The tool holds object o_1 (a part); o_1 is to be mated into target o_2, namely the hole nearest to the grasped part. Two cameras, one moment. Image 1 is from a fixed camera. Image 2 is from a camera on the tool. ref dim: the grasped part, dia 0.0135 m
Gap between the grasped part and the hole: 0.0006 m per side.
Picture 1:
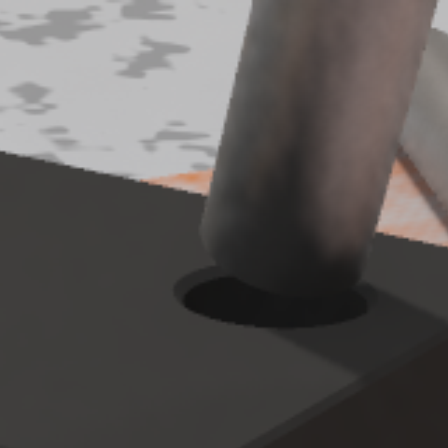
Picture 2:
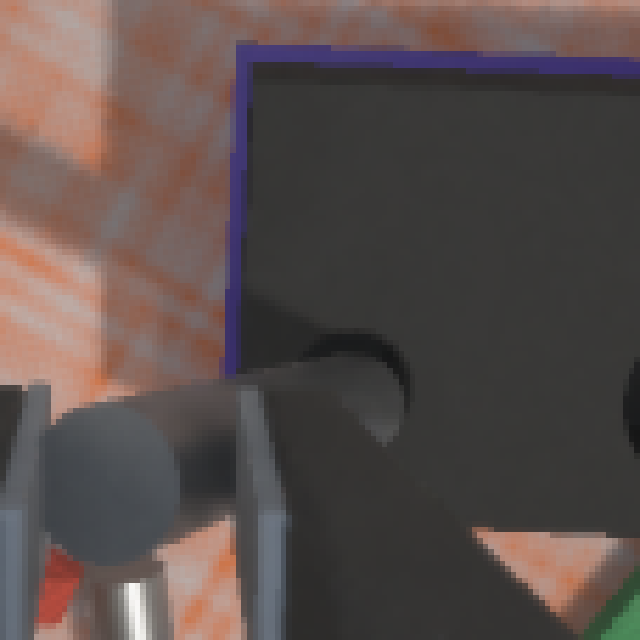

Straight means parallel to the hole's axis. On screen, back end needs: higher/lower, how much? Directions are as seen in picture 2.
Lower, 9°

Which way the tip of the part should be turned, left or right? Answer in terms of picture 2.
It should be turned to the left.

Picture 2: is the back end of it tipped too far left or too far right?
left

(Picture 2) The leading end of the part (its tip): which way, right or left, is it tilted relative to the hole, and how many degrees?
Right, 17°

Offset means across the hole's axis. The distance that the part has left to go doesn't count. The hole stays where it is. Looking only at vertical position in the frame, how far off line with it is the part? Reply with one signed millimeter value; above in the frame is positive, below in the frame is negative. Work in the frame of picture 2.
-1.2 mm

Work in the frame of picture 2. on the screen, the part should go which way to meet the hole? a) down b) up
b

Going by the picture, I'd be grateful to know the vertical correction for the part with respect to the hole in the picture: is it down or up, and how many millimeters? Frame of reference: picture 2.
Up, 1.2 mm
